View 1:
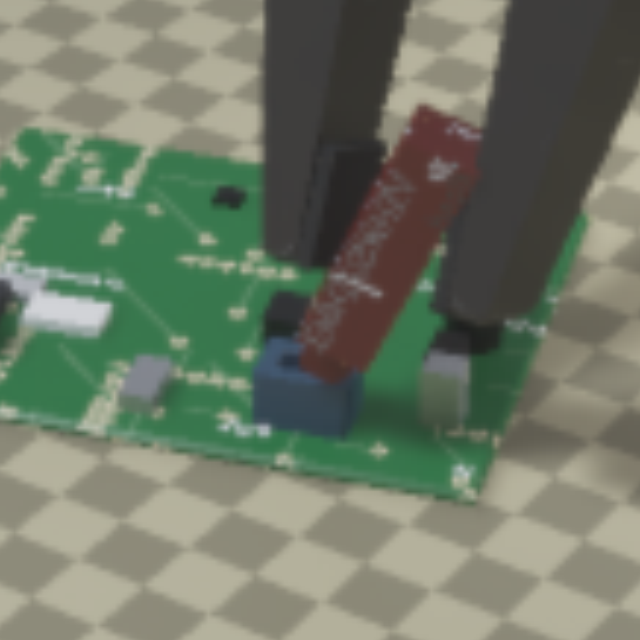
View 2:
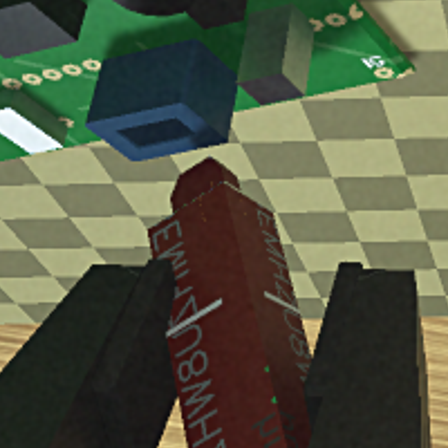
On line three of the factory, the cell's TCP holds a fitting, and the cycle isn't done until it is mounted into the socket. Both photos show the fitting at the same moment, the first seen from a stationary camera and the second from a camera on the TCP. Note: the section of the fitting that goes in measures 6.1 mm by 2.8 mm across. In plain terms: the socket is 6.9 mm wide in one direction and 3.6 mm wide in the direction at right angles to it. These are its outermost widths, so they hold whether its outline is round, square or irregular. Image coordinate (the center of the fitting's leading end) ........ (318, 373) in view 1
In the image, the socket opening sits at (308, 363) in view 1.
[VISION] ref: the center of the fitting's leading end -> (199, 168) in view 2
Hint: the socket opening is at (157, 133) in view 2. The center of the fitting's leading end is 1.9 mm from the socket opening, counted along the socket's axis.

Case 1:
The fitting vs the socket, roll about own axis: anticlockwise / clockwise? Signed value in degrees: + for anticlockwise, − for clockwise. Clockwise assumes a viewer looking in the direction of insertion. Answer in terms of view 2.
+3
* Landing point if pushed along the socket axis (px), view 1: (317, 387)
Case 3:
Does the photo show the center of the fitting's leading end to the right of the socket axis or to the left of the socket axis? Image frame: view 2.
Right
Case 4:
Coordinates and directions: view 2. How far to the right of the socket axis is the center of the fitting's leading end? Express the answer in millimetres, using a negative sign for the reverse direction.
+4.7
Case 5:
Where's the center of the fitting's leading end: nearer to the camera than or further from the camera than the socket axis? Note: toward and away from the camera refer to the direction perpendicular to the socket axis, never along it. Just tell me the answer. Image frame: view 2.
Further
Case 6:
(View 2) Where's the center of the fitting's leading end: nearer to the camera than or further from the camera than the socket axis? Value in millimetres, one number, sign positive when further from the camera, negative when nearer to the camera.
+2.1
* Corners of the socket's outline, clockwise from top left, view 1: (284, 350), (341, 359), (333, 375), (276, 366)
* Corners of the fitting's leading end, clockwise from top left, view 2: (178, 175), (209, 155), (220, 162), (189, 181)
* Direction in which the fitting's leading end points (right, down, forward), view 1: [-0.30, 0.67, 0.68]
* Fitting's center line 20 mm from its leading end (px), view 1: (384, 253)
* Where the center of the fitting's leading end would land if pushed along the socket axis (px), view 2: (203, 151)
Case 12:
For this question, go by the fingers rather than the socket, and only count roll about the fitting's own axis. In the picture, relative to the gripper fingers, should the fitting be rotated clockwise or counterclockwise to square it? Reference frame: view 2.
It should be rotated clockwise.
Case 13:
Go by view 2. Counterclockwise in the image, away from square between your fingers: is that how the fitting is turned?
Yes
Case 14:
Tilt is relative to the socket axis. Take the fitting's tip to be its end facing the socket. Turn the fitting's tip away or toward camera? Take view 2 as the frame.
toward
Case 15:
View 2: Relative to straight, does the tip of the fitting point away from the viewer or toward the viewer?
away
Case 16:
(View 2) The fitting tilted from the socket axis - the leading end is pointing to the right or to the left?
Left
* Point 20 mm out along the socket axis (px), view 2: (112, 331)
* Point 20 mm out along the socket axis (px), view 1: (314, 218)
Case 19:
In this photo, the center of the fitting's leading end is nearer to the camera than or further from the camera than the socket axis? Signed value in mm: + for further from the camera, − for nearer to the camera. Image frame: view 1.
-5.1
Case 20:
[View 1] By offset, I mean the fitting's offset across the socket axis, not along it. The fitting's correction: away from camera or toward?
Away from the camera.
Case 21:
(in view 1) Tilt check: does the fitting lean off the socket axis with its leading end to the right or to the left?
Left
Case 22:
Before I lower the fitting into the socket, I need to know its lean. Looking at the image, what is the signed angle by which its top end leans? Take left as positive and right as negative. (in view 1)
-20°
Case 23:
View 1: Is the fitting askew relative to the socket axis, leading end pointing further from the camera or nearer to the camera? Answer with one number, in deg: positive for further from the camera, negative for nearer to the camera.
+9
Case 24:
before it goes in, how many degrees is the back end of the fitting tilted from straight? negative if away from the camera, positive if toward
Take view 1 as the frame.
+9°
